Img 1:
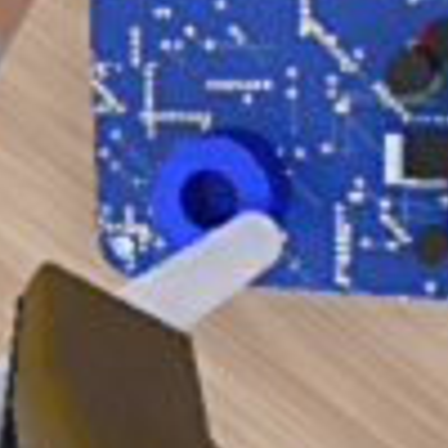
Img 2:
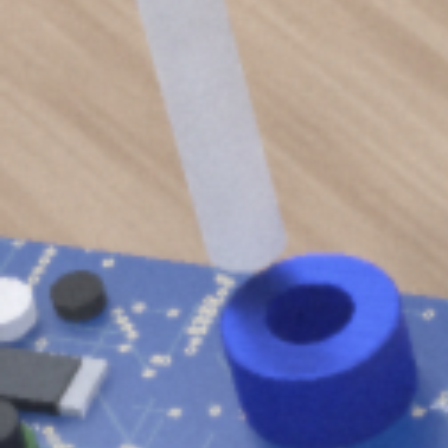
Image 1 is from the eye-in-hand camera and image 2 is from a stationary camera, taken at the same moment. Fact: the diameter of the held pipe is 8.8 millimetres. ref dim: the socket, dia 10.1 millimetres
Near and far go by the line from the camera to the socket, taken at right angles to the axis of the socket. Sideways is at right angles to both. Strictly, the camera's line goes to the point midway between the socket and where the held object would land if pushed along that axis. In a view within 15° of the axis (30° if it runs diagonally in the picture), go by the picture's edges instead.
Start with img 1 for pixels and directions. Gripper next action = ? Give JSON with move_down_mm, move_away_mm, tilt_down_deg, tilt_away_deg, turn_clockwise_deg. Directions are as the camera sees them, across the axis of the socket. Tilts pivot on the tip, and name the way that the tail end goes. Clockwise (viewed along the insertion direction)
{"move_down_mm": -9.1, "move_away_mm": 4.7, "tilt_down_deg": 0, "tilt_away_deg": 0, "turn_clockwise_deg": 0}
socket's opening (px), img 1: (208, 200)
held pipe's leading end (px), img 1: (254, 241)
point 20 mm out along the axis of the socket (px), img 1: (160, 225)
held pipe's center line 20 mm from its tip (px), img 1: (209, 271)
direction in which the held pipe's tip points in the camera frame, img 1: [0.43, -0.20, 0.88]
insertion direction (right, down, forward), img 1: [0.43, -0.20, 0.88]
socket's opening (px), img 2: (310, 313)
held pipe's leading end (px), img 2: (246, 245)
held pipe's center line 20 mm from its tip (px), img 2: (210, 110)
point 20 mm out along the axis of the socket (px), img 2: (276, 180)
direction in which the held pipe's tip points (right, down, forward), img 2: [0.03, 0.69, 0.72]
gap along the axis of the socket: 4 mm
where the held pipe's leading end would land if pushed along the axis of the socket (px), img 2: (253, 271)
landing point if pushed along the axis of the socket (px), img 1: (262, 235)
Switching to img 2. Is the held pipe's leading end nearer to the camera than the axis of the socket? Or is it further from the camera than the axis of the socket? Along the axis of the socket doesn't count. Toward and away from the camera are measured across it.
further
